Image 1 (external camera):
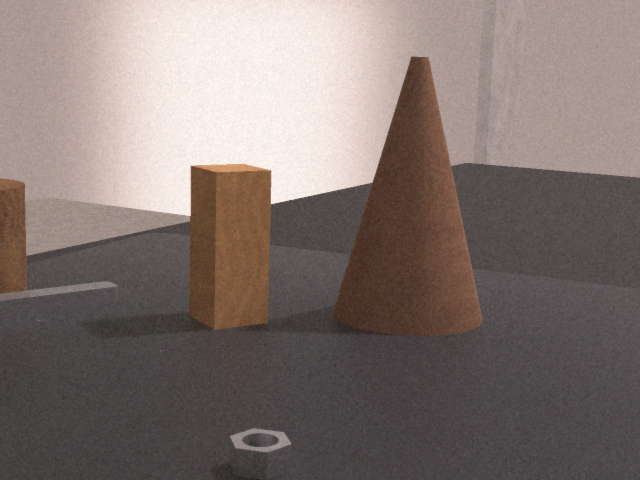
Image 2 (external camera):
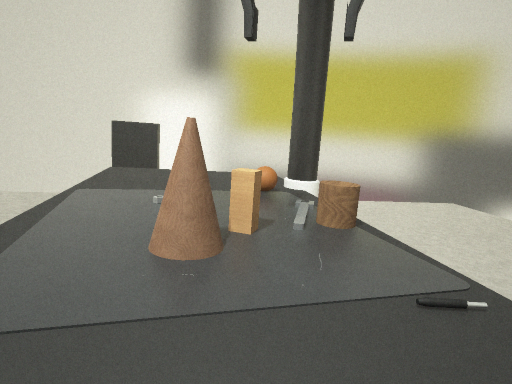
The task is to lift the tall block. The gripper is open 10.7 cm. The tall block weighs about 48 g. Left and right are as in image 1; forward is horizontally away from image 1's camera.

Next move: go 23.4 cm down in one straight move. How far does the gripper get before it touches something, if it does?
About 16.2 cm
